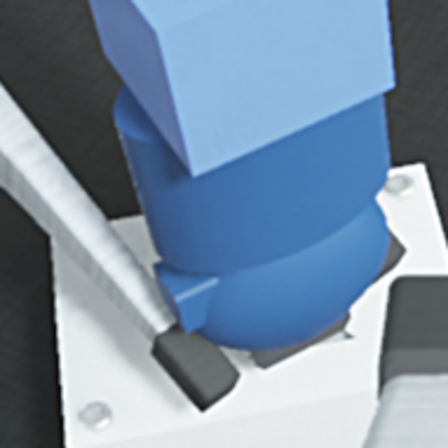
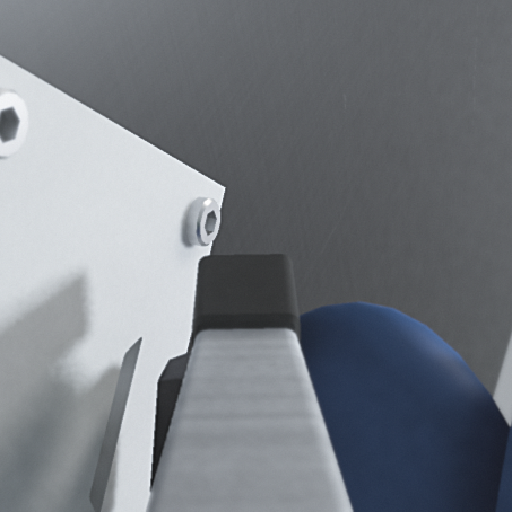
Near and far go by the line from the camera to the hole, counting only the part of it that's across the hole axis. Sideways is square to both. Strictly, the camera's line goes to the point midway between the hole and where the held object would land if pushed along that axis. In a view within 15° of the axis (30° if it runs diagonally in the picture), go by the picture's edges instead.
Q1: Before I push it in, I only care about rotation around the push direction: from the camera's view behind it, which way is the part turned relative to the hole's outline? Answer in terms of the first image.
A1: Counterclockwise
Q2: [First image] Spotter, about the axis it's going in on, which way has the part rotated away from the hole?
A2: Counterclockwise
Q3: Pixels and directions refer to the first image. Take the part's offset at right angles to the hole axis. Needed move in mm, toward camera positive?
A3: -4 mm
